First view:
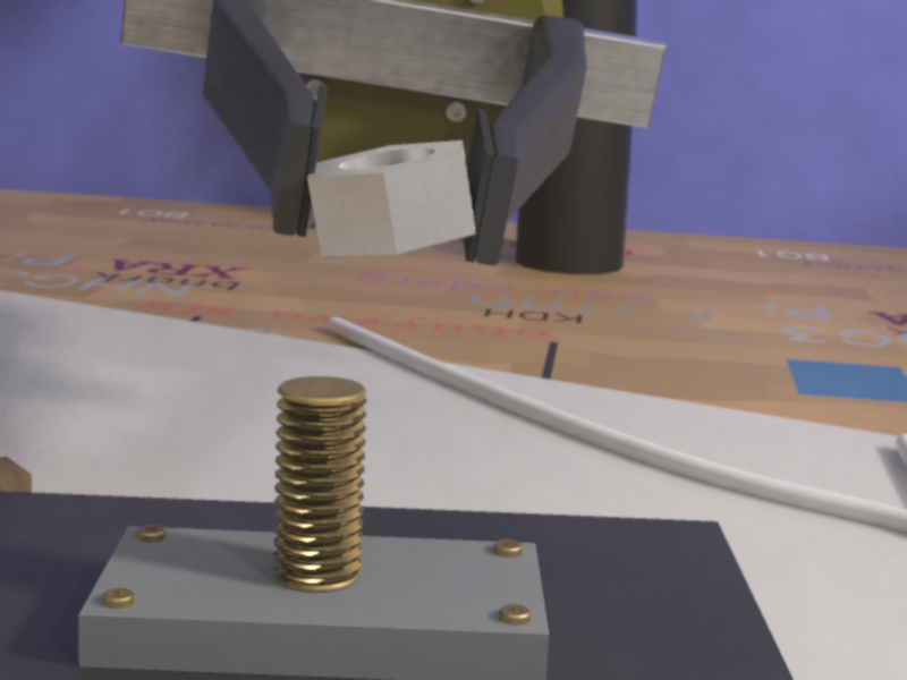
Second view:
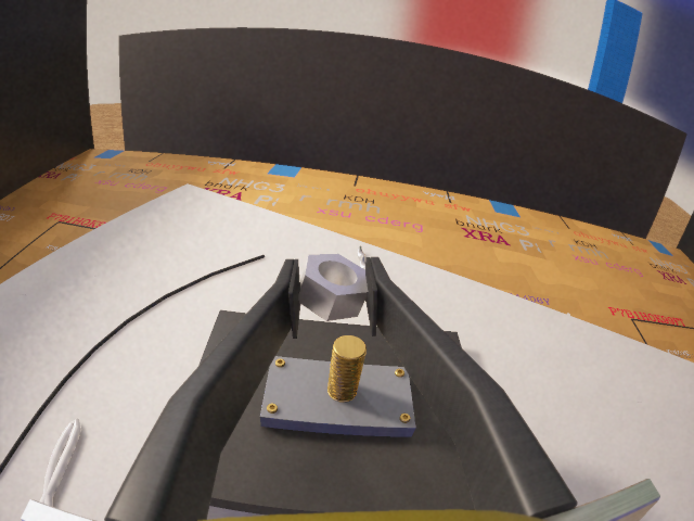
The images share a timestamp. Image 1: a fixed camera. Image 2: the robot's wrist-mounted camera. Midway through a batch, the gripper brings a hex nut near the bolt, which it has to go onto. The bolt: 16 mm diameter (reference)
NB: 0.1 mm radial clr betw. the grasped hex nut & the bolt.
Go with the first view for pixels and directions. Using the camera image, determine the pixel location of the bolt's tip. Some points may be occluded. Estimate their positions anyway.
[322, 387]

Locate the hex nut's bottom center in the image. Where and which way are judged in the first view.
[399, 237]

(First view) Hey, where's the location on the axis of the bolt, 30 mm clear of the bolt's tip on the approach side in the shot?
[326, 216]

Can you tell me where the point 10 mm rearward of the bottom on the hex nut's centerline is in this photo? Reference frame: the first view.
[390, 179]

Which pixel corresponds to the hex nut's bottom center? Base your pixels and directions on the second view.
[328, 298]

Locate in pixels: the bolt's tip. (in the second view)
[350, 346]

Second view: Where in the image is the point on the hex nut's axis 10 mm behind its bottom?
[335, 279]

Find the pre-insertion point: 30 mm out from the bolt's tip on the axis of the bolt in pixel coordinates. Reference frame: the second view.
[358, 296]

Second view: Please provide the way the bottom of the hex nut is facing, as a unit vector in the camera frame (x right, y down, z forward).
[-0.31, 0.81, 0.50]

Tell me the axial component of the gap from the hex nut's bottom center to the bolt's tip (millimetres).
27.0

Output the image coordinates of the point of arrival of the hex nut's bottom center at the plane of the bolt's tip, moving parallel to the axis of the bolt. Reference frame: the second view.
[323, 343]

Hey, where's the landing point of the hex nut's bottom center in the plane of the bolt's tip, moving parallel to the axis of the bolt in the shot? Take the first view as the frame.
[393, 391]

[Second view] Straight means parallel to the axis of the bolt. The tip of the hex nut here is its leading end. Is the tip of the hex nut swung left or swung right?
It's swung left.

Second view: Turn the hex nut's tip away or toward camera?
away

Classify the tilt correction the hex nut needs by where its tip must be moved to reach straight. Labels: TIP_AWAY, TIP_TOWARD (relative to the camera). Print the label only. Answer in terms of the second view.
TIP_AWAY
